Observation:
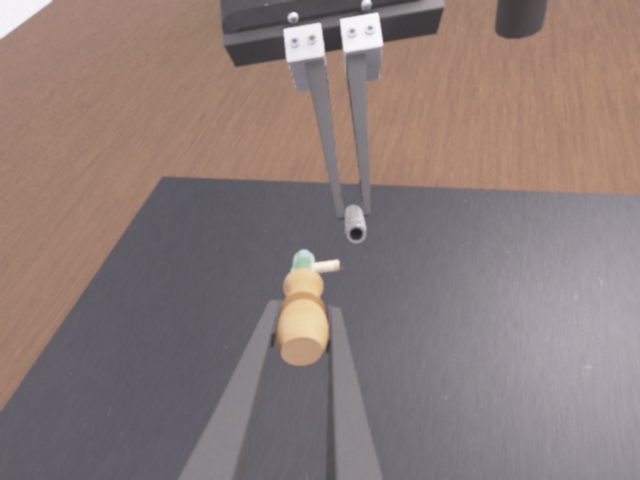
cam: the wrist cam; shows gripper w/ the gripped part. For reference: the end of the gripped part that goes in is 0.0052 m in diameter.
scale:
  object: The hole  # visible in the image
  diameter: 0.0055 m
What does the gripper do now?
Swing the gripped part's rear end 4° to the left and 3° away from the viewer, pivoting on its leading end. Move the gripped part 20.7 mm to the right and 10.2 mm toward the viewer. Then push it straight in.

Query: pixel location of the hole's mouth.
[356, 234]

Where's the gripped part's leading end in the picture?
[304, 255]

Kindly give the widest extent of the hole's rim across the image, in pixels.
14 px

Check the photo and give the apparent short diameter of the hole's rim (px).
13 px

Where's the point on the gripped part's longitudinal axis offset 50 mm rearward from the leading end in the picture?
[302, 318]

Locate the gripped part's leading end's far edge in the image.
[303, 261]

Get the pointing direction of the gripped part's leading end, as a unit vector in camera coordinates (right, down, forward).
[-0.03, -0.32, 0.95]

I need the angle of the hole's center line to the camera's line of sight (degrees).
21°

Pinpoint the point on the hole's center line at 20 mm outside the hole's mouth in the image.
[359, 254]

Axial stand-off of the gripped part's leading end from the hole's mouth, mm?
0.3 mm

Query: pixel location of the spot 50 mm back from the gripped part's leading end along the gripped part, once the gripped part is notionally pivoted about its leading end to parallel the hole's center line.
[289, 326]
